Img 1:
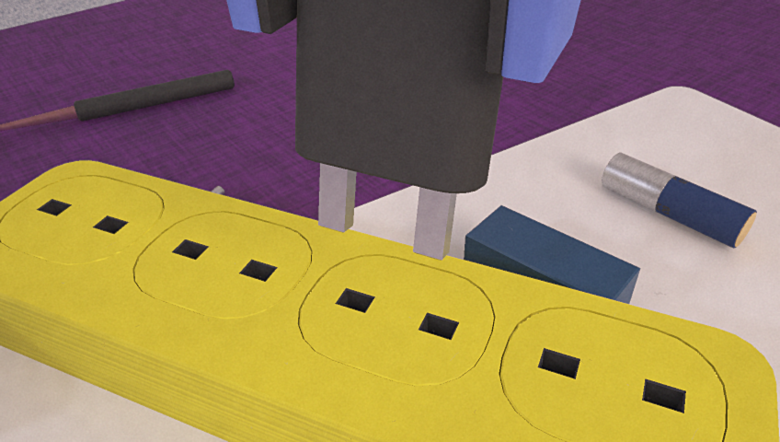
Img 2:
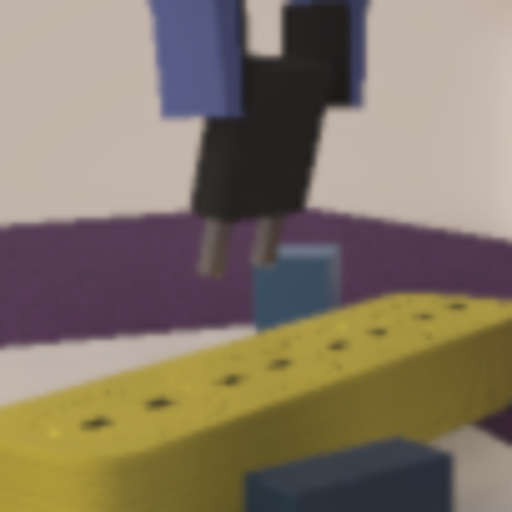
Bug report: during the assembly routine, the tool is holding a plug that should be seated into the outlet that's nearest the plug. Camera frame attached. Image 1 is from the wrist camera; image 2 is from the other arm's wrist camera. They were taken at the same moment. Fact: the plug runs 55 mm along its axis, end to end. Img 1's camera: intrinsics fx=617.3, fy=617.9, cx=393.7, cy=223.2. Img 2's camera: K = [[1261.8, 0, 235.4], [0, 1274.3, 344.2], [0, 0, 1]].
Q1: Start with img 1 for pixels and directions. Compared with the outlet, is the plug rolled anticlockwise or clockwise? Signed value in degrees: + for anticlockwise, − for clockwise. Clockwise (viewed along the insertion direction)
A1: -2
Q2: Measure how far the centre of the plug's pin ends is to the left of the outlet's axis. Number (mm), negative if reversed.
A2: +2.6
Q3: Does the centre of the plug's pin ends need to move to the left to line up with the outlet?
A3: no
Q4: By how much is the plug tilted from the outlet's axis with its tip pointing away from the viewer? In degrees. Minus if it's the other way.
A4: -14
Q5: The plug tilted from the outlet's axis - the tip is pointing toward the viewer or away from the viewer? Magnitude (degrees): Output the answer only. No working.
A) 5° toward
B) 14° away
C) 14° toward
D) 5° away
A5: C
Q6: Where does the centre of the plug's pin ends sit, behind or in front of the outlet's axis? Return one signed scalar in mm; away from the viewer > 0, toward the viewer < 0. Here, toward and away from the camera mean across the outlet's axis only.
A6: -4.9
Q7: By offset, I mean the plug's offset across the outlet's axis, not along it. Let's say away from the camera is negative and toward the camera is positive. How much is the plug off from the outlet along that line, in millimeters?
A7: +4.9 mm
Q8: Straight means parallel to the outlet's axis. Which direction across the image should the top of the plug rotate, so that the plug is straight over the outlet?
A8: Left
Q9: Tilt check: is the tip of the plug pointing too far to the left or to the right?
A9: left
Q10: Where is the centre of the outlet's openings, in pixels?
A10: (396, 312)
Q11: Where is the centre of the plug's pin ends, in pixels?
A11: (381, 240)
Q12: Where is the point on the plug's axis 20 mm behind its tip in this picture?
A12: (389, 148)
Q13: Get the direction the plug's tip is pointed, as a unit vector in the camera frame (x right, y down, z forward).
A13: [-0.08, 0.90, 0.42]
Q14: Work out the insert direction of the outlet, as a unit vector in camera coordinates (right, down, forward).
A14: [0.02, 0.78, 0.63]
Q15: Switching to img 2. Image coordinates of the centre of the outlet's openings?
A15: (256, 372)
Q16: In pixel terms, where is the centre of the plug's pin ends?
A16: (237, 269)
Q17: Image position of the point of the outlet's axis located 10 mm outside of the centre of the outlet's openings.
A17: (255, 335)
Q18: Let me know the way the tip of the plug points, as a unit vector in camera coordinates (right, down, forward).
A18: [-0.18, 0.92, 0.35]
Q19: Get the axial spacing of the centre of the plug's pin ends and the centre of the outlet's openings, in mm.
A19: 27.4 mm
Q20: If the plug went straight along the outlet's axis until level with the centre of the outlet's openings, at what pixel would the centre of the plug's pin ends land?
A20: (240, 369)
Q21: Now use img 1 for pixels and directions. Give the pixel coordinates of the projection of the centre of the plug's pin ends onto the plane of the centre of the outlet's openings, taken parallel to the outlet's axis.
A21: (385, 328)
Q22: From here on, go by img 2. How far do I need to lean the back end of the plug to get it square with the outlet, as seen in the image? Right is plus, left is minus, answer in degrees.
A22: -12°
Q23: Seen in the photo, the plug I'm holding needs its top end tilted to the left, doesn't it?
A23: Yes
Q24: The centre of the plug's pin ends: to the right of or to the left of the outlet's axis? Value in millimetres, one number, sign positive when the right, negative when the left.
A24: -4.2
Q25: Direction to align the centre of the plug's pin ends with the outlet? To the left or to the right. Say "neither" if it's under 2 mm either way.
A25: right
